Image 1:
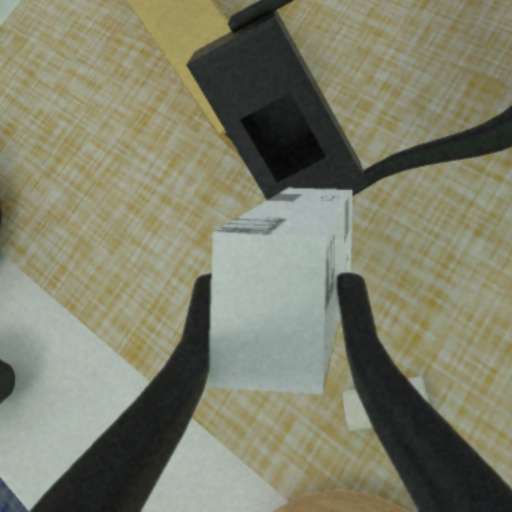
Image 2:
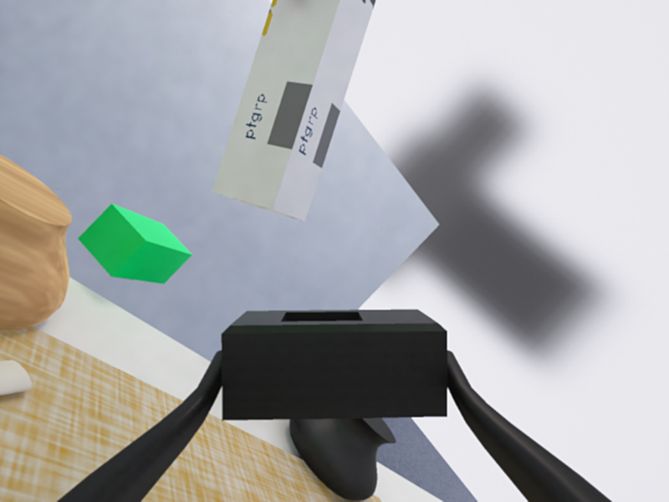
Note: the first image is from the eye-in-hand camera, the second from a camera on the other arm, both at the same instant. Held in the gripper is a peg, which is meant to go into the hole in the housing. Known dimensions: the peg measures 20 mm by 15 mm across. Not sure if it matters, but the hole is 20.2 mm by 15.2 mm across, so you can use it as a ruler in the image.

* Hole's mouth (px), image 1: [283, 138]
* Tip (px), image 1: [319, 232]
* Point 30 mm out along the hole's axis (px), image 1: [283, 177]
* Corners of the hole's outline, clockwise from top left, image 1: [239, 119], [290, 92], [326, 157], [276, 183]
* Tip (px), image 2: [259, 206]
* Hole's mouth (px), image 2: [322, 316]
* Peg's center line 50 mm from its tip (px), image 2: [318, 22]
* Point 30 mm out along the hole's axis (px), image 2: [321, 201]
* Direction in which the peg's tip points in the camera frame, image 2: [-0.31, 0.95, 0.01]
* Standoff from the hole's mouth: 28.8 mm
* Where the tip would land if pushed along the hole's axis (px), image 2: [260, 317]
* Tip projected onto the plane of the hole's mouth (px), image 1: [313, 187]

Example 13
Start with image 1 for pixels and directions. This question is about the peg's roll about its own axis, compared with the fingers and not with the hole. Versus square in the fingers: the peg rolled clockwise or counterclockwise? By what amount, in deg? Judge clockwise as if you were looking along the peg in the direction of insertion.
Clockwise, 1 degree

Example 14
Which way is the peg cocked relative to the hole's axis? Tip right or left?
Right

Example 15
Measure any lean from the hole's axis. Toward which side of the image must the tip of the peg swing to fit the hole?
Left

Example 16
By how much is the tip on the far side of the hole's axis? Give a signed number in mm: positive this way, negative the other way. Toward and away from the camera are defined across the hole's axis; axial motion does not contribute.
14.5

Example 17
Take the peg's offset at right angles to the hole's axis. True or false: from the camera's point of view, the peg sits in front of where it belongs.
False

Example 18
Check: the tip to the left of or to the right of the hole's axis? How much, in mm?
Right, 7.1 mm

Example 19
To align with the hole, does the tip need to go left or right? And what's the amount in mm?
Left, 7.1 mm

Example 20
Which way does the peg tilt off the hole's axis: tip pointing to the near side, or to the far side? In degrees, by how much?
Far side, 17 degrees

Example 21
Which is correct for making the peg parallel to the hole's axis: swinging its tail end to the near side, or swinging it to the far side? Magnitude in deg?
Far side, 17 degrees

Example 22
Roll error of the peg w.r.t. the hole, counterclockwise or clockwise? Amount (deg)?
Clockwise, 29 degrees
